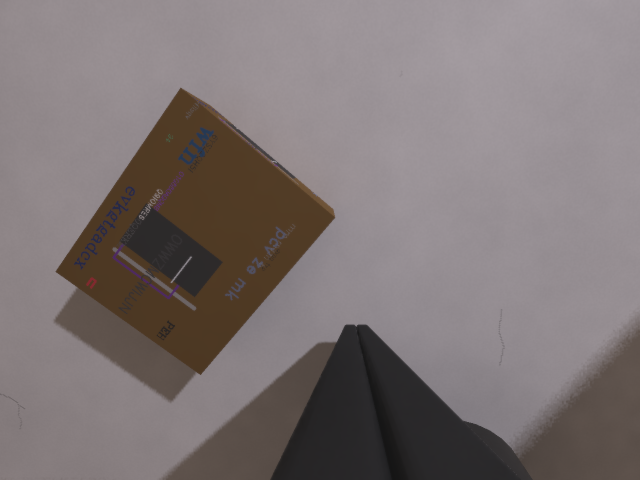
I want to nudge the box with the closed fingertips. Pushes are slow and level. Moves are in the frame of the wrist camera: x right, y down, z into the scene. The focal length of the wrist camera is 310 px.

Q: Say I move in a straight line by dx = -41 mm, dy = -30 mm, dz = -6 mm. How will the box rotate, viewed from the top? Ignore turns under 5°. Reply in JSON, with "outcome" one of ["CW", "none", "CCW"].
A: {"outcome": "none"}
